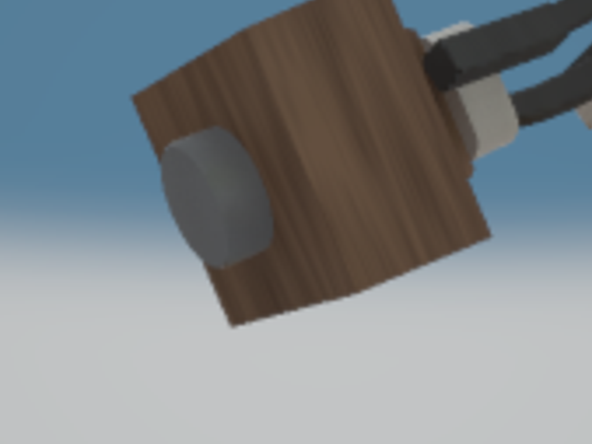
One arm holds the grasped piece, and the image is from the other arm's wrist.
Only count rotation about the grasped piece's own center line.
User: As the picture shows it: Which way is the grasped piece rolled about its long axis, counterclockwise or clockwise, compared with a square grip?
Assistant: Clockwise
